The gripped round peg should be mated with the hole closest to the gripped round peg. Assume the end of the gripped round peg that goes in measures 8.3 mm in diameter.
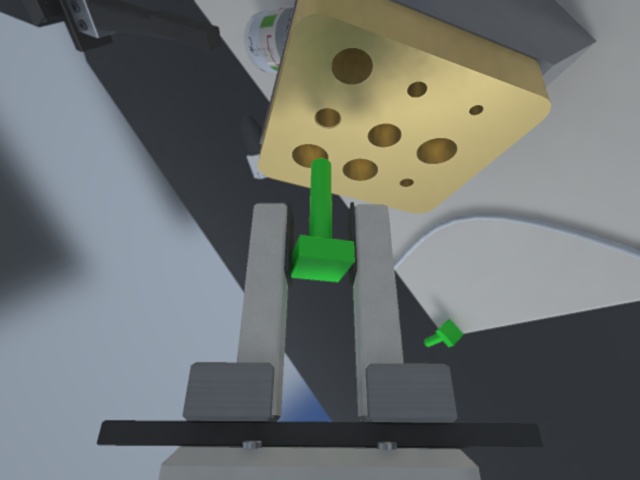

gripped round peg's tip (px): (321,163)
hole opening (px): (327,118)
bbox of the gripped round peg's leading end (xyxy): [313, 158, 329, 168]
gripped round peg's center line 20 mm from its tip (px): (320,204)
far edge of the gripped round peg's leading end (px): (320,168)
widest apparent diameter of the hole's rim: 25 px
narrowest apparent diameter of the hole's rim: 19 px
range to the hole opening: 16.4 cm
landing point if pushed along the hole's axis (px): (325,118)
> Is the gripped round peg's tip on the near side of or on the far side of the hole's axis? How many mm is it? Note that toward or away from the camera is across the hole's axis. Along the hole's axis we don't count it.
far side, 0.2 mm
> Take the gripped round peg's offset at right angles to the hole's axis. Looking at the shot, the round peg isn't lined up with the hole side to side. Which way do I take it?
Right
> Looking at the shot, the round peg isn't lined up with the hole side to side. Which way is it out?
Left
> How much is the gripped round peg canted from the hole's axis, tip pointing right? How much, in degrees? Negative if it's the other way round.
-3.9
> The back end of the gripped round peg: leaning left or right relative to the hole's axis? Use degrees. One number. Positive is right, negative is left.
3.9
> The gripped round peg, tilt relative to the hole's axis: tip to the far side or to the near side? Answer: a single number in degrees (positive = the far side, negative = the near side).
1.4
